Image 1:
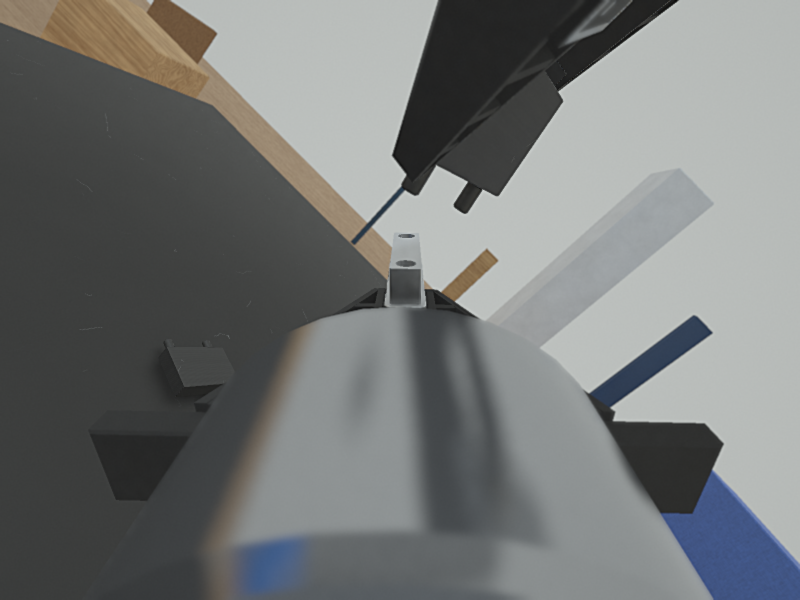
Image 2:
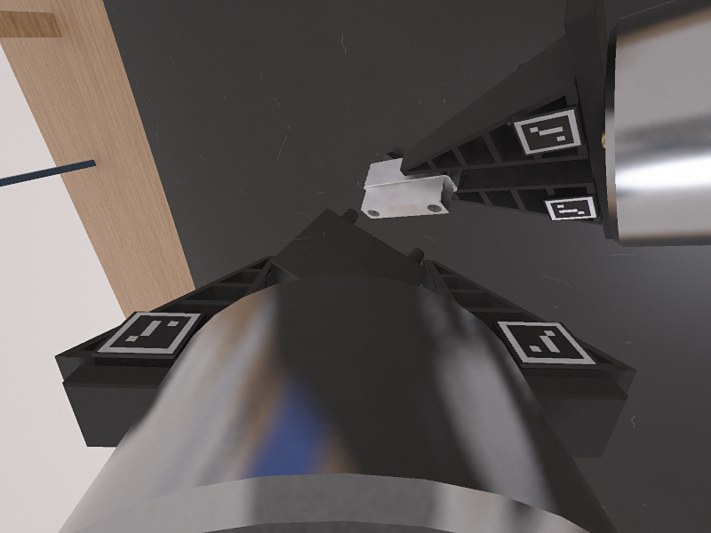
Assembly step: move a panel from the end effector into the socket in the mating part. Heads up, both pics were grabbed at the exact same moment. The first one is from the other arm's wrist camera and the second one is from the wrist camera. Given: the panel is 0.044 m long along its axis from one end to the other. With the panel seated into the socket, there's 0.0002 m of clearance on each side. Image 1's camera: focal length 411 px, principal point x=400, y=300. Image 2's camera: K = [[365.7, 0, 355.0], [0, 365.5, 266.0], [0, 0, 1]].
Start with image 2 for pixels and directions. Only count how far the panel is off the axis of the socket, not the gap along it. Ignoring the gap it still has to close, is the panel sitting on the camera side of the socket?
Yes
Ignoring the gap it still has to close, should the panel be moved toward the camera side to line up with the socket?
No
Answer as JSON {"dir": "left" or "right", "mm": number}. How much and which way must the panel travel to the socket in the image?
{"dir": "right", "mm": 4.5}
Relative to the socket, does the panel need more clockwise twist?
No.
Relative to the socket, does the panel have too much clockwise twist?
Yes.
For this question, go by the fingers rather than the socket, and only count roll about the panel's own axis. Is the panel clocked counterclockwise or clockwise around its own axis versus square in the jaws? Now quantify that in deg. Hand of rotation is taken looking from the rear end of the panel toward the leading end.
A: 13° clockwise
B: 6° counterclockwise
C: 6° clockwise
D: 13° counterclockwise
A
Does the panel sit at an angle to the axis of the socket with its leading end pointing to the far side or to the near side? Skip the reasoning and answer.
Far side
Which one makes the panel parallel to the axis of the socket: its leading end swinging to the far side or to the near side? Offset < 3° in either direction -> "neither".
Near side
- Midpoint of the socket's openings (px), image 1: x=406, y=248
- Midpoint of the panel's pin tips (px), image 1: x=436, y=201
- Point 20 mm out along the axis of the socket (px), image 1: x=407, y=184
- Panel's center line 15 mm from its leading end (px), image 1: x=464, y=157
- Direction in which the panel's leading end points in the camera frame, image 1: [-0.51, 0.78, 0.36]
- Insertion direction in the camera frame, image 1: [-0.01, 0.92, 0.40]
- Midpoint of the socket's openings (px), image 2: x=402, y=211
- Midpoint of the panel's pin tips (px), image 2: x=385, y=233
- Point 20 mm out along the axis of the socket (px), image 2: x=391, y=253
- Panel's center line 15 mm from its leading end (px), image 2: x=367, y=255
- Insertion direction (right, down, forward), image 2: [0.26, -0.92, 0.28]
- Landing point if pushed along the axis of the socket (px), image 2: x=394, y=200
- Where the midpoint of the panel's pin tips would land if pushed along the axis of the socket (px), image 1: x=434, y=249
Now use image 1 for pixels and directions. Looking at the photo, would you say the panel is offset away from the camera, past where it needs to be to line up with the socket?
No
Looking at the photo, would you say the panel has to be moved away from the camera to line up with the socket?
Yes
